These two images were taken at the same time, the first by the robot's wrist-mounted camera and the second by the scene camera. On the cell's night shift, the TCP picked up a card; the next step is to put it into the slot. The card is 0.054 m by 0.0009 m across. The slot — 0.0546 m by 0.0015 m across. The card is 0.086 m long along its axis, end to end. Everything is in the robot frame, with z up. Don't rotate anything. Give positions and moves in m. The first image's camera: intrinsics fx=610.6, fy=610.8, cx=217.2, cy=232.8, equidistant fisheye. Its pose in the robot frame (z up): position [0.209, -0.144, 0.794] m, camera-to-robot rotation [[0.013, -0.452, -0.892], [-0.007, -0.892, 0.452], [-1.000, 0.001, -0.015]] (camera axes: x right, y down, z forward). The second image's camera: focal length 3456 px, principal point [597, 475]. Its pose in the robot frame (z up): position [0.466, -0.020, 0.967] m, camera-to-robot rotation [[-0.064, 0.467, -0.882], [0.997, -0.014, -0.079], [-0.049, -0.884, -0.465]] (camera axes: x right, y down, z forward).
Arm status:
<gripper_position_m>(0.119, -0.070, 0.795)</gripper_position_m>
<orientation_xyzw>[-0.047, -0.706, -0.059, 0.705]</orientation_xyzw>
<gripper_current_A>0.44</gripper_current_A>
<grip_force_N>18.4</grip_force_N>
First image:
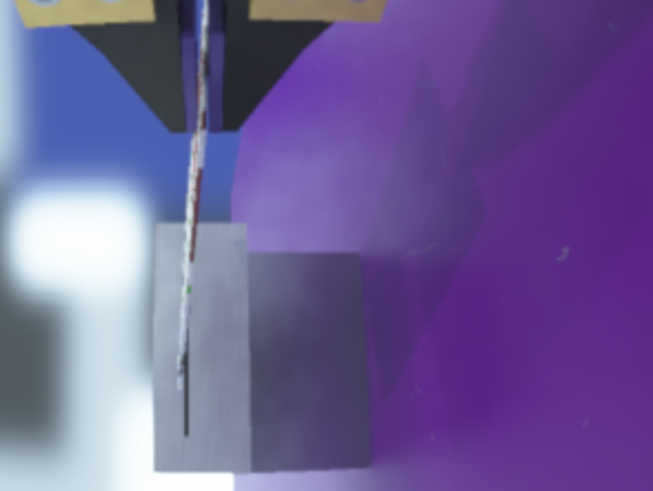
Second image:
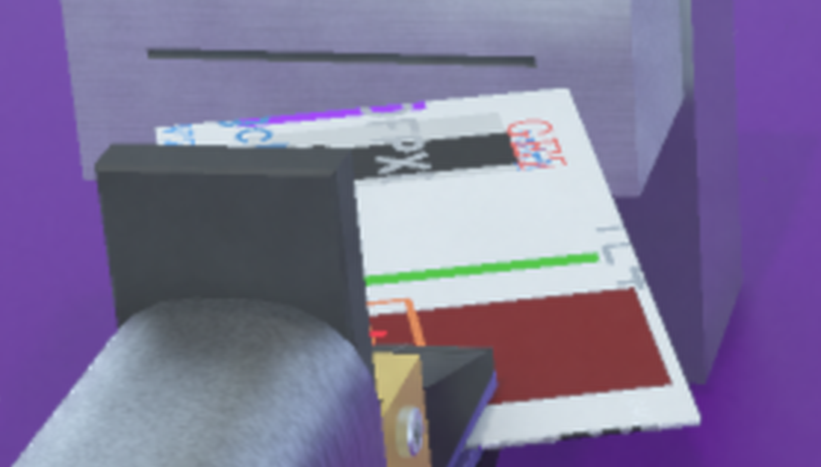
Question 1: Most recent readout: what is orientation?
[-0.047, -0.706, -0.059, 0.705]
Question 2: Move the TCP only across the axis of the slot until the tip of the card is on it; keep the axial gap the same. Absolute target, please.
(0.118, -0.078, 0.795)
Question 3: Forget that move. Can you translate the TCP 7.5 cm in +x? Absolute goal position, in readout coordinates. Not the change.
(0.194, -0.070, 0.795)
